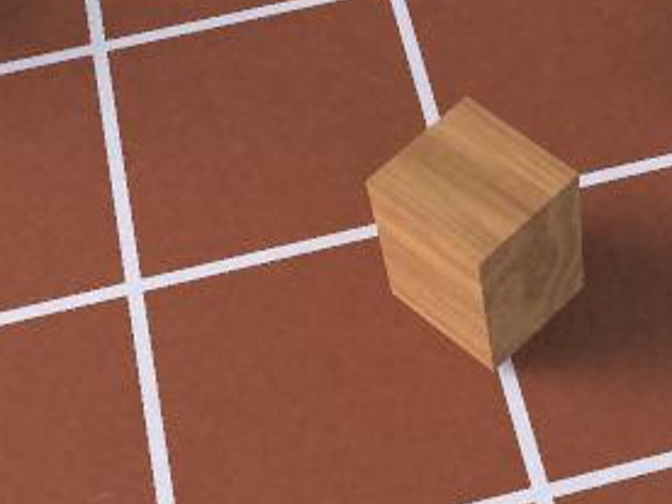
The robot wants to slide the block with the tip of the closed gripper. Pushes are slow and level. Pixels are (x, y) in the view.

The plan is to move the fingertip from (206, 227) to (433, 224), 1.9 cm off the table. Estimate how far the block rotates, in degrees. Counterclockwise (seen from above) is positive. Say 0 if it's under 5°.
0
